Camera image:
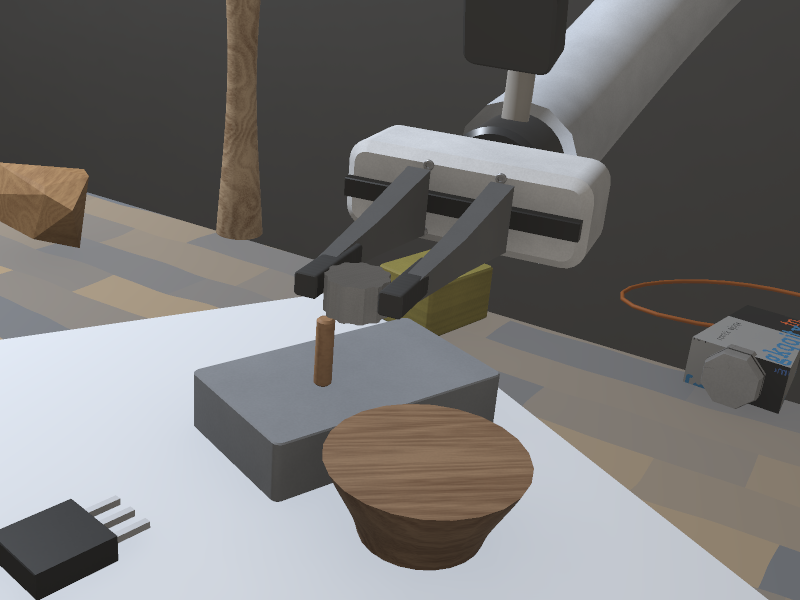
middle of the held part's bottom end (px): [355, 310]
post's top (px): [326, 318]
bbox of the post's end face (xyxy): [319, 315, 332, 321]
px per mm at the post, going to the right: 2.9
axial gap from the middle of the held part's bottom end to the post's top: 1.5 mm
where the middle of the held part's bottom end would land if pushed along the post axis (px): [355, 314]

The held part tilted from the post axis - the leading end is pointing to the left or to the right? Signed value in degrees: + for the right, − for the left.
0

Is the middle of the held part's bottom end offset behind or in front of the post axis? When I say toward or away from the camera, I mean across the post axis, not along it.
behind

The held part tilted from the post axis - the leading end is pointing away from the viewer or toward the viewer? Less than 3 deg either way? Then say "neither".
neither

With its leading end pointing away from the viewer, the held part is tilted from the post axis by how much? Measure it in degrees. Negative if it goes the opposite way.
1
